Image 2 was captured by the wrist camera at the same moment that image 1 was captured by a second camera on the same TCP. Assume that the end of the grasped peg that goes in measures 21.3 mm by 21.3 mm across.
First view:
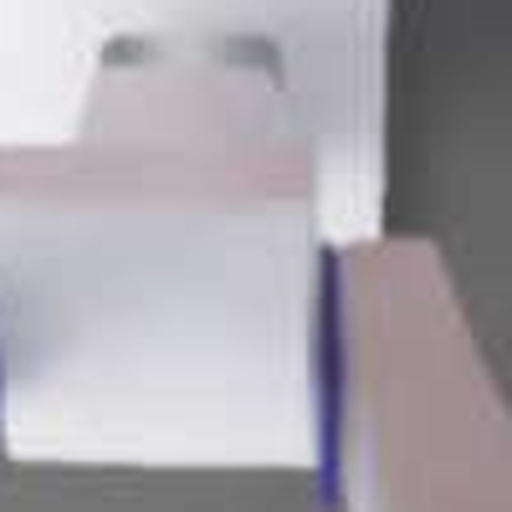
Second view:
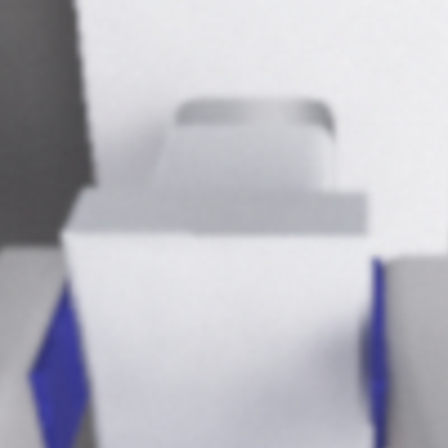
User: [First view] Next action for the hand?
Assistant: It's lined up and straight, so guide it straight in.
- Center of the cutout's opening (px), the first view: [191, 117]
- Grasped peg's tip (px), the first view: [184, 153]
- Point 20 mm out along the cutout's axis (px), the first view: [176, 206]
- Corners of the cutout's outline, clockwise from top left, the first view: [95, 33], [282, 33], [284, 195], [108, 194]
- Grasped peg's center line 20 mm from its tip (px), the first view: [167, 251]
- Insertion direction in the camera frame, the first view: [0.00, -0.42, 0.91]
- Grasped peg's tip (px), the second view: [251, 199]
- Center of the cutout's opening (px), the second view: [256, 170]
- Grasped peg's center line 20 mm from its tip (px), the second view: [236, 283]
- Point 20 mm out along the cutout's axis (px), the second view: [242, 244]
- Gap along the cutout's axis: 8.6 mm
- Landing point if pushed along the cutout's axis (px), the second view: [257, 169]
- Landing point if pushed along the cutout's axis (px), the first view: [191, 117]
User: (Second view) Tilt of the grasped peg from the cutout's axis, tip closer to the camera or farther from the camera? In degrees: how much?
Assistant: 0°
